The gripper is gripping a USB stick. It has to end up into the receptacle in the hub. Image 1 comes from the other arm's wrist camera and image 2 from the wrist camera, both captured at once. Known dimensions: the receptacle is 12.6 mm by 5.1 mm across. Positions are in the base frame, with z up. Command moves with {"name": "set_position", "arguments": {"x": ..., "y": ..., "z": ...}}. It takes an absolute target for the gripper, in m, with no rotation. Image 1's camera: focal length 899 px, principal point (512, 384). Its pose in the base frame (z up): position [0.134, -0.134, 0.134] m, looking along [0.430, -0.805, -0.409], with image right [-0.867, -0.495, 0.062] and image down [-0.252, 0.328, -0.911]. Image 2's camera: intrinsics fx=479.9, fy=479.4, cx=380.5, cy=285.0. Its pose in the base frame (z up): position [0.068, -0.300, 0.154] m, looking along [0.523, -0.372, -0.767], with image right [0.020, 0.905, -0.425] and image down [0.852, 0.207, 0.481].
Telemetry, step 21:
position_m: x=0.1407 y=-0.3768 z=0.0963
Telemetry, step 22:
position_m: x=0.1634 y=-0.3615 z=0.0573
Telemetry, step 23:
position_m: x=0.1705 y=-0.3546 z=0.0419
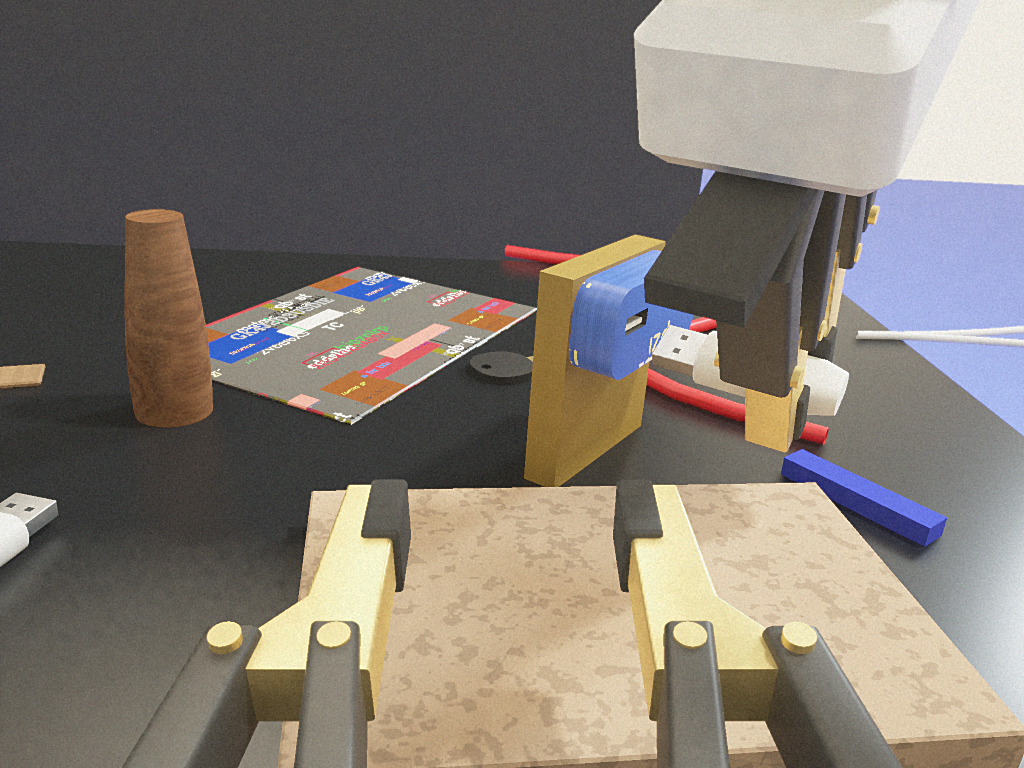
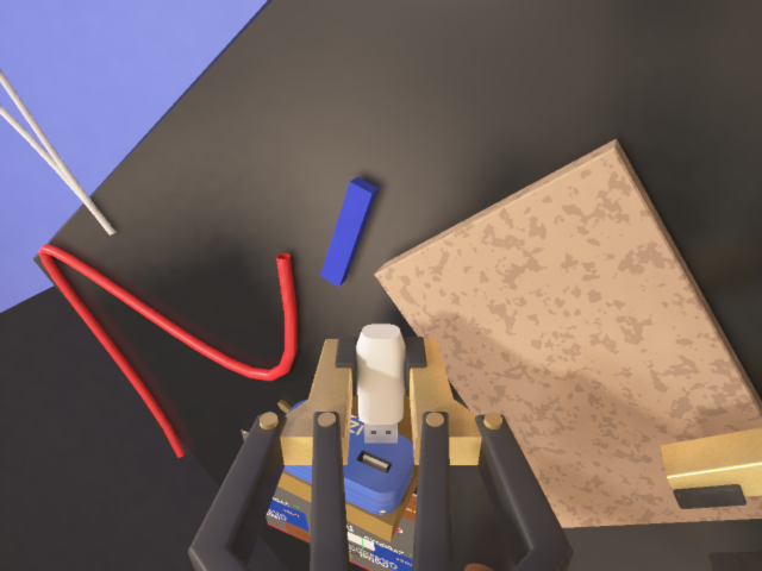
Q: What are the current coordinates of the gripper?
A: x=0.1705 y=-0.3546 z=0.0419
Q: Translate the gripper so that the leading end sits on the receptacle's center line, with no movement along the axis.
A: {"name": "set_position", "arguments": {"x": 0.1705, "y": -0.3546, "z": 0.0464}}
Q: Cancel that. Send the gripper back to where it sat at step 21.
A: {"name": "set_position", "arguments": {"x": 0.1407, "y": -0.3768, "z": 0.0963}}
